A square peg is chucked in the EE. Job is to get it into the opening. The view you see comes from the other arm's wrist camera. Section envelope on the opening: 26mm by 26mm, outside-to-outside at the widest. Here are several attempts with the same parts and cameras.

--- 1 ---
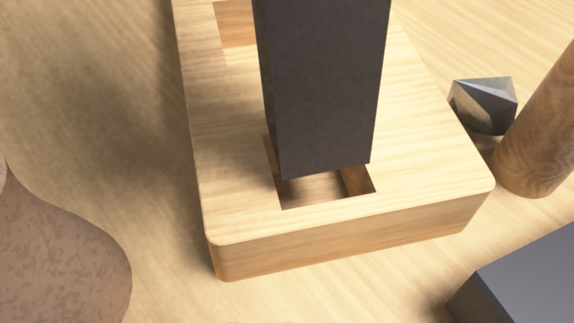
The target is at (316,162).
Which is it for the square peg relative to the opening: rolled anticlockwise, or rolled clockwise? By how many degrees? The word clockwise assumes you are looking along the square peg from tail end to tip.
clockwise, 1.7 degrees
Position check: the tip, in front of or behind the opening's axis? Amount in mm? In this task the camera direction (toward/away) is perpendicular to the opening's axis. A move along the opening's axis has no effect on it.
behind, 1.6 mm
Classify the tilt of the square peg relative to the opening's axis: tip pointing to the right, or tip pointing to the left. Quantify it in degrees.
right, 5.1 degrees
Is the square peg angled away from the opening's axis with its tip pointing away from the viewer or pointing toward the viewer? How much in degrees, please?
toward, 3.4 degrees
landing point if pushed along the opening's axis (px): (313,157)

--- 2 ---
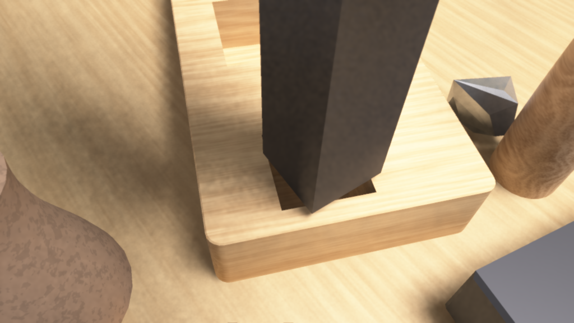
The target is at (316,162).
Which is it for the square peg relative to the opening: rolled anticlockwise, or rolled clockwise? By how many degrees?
anticlockwise, 20.7 degrees
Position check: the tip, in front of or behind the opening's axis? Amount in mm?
in front, 2.1 mm
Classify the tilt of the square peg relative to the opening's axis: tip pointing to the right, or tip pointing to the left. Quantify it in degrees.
0.0 degrees
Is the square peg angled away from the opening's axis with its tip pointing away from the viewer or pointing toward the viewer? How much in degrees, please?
0.0 degrees
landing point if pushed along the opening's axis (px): (320,169)

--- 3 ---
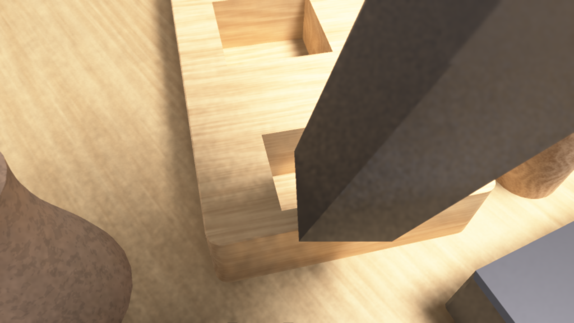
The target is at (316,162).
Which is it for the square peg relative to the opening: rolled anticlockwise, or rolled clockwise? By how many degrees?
clockwise, 9.7 degrees
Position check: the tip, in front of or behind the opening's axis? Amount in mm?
in front, 14.0 mm
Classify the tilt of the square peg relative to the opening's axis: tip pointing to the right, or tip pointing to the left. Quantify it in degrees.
left, 11.1 degrees
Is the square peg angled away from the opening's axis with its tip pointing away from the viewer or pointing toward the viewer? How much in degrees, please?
away, 10.8 degrees
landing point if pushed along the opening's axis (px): (337,210)

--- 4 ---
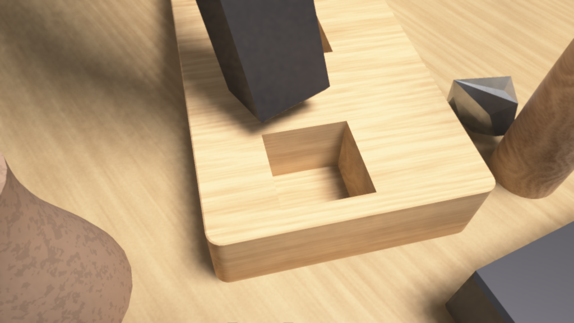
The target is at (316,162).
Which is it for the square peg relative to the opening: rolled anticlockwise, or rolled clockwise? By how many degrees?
anticlockwise, 17.1 degrees
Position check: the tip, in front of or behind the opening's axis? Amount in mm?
behind, 21.6 mm
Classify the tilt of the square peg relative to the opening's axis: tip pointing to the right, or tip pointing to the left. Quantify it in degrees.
right, 15.0 degrees
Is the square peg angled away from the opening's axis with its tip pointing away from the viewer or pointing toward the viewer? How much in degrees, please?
toward, 10.4 degrees
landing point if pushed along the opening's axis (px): (278,103)

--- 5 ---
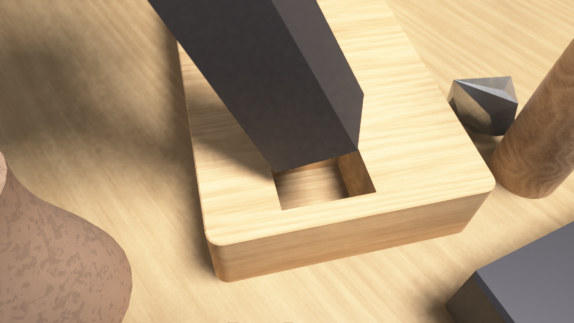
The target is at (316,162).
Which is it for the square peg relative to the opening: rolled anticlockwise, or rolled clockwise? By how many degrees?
clockwise, 22.1 degrees
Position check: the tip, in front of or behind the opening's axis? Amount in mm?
behind, 2.1 mm
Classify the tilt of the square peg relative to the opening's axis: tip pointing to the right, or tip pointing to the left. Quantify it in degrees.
right, 32.4 degrees
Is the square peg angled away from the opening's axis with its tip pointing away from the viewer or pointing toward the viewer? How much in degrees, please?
toward, 10.1 degrees
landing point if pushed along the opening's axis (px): (319,156)

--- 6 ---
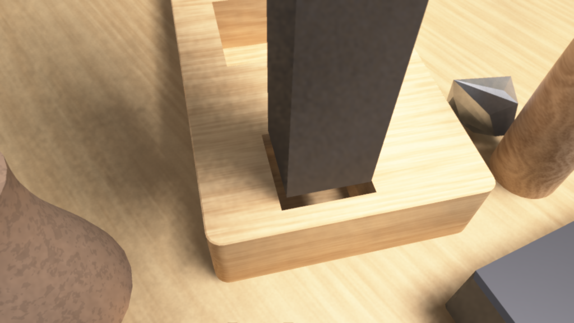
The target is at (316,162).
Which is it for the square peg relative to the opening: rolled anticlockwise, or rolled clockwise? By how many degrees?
0.0 degrees
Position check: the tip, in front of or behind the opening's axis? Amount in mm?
0.0 mm
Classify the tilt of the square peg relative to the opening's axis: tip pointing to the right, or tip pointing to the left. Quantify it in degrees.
0.0 degrees
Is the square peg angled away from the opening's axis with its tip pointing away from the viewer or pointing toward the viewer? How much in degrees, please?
0.0 degrees
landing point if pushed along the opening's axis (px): (316,162)

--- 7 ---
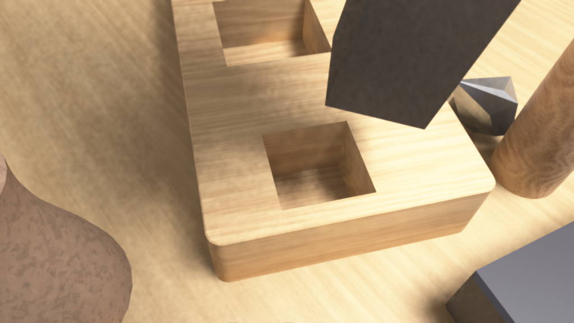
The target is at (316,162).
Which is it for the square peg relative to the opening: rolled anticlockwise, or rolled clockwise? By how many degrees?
clockwise, 21.0 degrees
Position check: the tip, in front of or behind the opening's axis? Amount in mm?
behind, 5.4 mm
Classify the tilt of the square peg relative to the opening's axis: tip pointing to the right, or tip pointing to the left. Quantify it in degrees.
left, 10.3 degrees
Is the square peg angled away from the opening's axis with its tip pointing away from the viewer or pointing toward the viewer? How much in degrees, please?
away, 0.8 degrees
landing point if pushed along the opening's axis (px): (356,154)

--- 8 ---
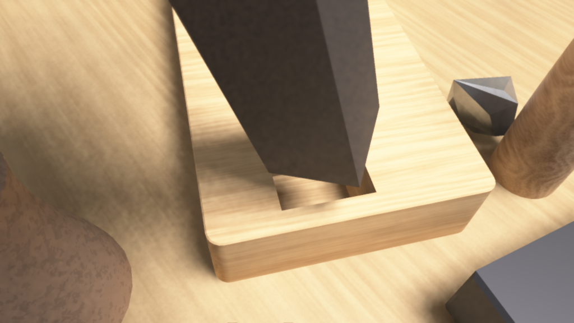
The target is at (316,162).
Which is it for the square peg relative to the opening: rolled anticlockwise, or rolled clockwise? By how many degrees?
clockwise, 31.2 degrees
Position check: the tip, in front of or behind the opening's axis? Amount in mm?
in front, 3.1 mm
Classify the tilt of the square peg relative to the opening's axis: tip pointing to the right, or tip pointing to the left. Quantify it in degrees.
right, 14.1 degrees
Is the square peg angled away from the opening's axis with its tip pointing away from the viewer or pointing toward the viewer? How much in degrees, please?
away, 8.8 degrees
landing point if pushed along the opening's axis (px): (320,172)
